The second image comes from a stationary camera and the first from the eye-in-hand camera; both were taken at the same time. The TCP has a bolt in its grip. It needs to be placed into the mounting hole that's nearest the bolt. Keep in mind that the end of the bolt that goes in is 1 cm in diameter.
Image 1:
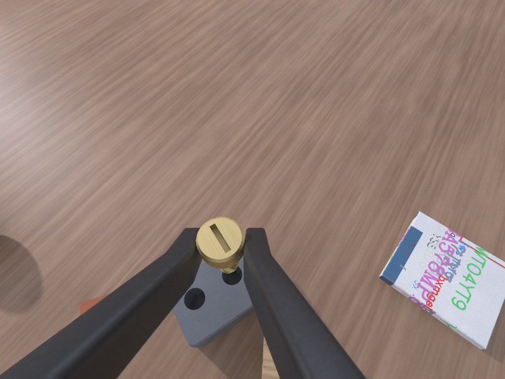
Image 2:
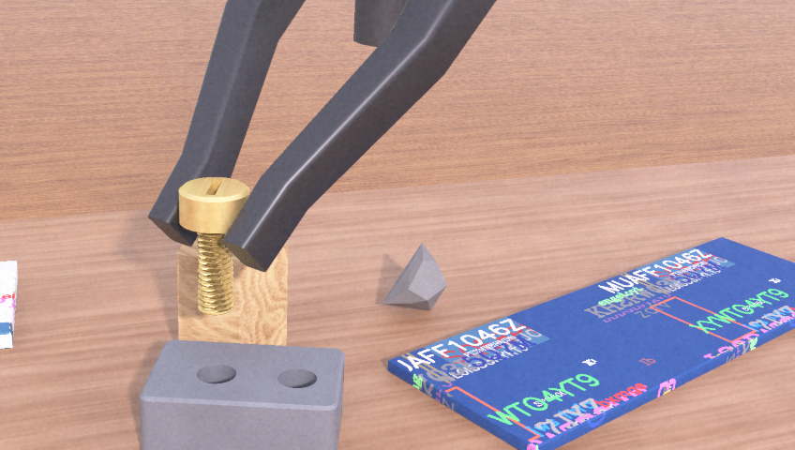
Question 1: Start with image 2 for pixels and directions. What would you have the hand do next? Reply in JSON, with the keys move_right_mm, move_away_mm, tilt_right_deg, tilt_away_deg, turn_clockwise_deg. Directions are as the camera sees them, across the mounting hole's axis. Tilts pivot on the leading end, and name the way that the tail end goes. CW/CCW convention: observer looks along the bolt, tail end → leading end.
{"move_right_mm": 0.0, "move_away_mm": 0.1, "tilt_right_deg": 0, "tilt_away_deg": 0, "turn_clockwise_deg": 0}
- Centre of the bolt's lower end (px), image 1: [228, 263]
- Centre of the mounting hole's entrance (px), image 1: [232, 274]
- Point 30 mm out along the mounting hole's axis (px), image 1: [226, 258]
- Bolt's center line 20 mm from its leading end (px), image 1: [224, 251]
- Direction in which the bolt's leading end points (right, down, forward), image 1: [0.00, 0.50, 0.87]
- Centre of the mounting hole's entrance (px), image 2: [216, 373]
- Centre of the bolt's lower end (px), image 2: [215, 308]
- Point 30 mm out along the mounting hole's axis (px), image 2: [215, 279]
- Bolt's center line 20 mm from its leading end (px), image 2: [215, 242]
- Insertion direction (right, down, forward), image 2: [-0.05, 0.93, 0.36]
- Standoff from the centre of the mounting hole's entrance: 21 mm
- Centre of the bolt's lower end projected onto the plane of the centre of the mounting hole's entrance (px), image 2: [216, 374]
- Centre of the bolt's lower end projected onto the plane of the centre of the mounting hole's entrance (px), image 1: [231, 274]
